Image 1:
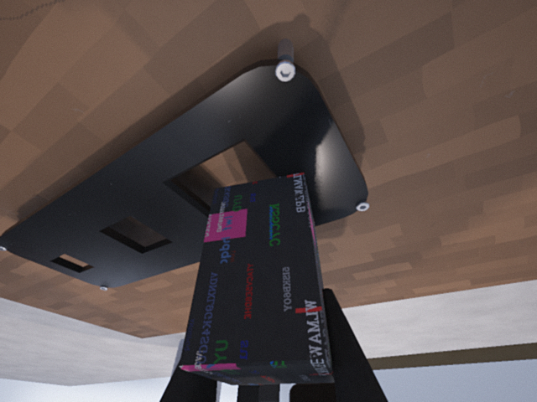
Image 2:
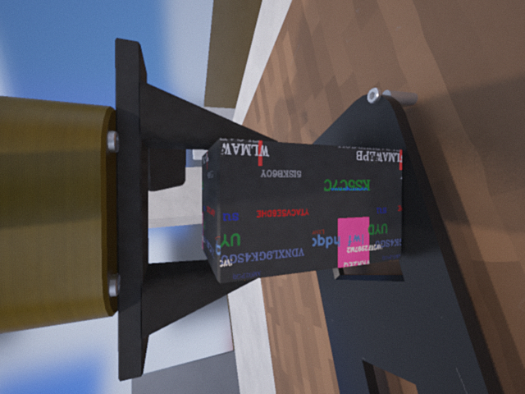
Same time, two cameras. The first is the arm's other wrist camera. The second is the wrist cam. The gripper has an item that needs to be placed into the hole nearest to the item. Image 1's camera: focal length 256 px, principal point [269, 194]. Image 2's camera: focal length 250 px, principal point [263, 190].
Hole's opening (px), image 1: [234, 195]
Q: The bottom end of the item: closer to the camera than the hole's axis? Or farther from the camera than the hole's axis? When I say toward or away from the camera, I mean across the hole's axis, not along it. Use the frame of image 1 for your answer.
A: Farther
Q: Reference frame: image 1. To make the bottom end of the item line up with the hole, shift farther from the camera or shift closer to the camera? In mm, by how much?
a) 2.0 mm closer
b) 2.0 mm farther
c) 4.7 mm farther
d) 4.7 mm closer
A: d
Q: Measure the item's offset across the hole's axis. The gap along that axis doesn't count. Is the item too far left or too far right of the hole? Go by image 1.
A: right
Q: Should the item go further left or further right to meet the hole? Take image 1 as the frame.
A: left
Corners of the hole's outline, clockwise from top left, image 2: [319, 199], [369, 171], [398, 275], [336, 275]
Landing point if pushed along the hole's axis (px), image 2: [366, 201]
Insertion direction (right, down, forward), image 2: [0.94, -0.05, 0.33]
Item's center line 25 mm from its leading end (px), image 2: [311, 203]
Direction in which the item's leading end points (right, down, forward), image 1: [0.00, -0.74, 0.67]
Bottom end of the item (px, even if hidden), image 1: [269, 208]
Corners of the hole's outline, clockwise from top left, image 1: [168, 183], [243, 144], [296, 206], [228, 230]
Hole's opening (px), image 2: [351, 229]
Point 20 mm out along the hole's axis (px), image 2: [312, 234]
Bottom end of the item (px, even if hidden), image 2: [363, 201]
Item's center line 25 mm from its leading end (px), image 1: [268, 256]
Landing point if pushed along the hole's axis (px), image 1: [269, 206]
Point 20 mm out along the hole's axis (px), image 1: [227, 232]
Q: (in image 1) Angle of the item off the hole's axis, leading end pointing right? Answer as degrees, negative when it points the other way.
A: -3
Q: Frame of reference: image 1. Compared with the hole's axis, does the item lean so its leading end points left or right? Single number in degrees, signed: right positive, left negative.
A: -3
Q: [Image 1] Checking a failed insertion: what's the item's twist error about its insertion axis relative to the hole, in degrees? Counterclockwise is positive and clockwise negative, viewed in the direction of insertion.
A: -19°
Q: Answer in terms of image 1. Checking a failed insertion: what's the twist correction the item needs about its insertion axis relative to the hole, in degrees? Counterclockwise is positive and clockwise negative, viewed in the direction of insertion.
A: 19°
